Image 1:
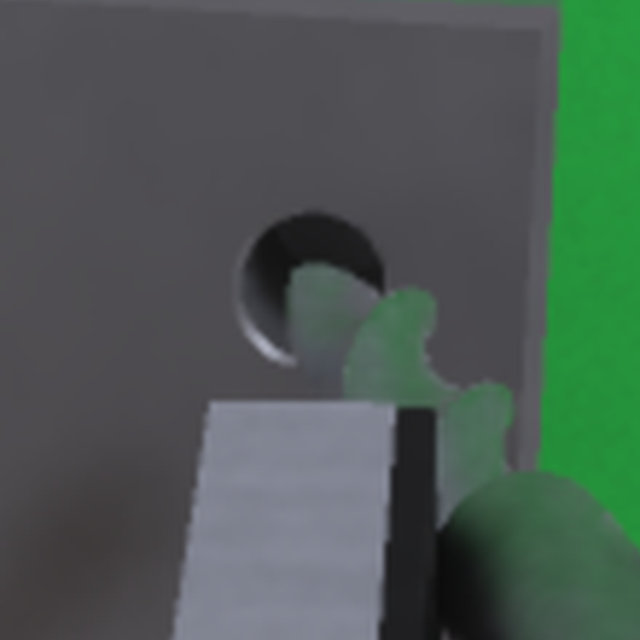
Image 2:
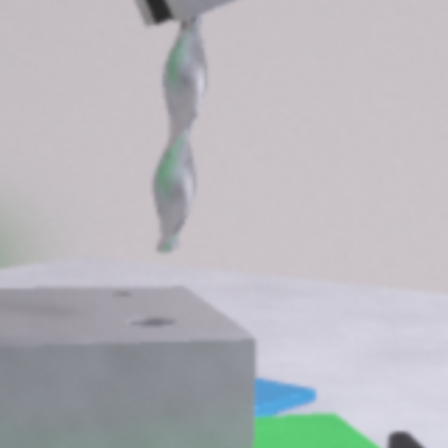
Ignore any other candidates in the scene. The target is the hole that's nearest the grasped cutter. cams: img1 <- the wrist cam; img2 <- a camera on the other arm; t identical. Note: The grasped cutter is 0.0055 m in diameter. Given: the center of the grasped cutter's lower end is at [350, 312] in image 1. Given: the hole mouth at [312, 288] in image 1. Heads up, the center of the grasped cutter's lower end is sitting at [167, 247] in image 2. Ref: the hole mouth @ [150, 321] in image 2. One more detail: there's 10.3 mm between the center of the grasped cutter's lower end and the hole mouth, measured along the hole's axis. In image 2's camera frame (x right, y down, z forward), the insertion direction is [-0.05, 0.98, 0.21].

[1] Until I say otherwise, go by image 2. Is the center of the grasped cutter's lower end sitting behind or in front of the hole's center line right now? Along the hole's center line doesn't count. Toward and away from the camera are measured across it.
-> In front
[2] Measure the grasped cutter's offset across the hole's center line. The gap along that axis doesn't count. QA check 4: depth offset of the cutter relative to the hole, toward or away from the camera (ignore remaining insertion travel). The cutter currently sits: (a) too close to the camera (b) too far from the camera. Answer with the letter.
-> a
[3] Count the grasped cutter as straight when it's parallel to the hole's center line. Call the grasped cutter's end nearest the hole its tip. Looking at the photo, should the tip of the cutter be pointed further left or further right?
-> It should be pointed further right.
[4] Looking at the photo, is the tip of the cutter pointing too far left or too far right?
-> It's pointing too far left.
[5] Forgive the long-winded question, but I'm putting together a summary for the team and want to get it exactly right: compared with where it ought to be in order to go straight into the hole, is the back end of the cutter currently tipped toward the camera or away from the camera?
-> Toward
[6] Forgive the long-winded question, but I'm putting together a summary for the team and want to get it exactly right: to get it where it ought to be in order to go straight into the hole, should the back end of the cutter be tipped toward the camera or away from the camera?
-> Away
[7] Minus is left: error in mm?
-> 2 mm
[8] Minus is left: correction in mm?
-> -2 mm
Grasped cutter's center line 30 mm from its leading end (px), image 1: [511, 549]
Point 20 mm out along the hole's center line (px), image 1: [263, 432]
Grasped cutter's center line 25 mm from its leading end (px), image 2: [187, 56]
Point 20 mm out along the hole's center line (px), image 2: [151, 171]
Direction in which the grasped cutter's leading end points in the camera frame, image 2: [-0.18, 0.91, 0.38]
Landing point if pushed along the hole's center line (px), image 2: [167, 324]
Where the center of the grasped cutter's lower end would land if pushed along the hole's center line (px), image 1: [368, 248]
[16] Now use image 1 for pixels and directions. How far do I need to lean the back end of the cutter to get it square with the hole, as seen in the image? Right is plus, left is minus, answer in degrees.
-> -13°
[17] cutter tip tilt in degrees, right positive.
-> -13
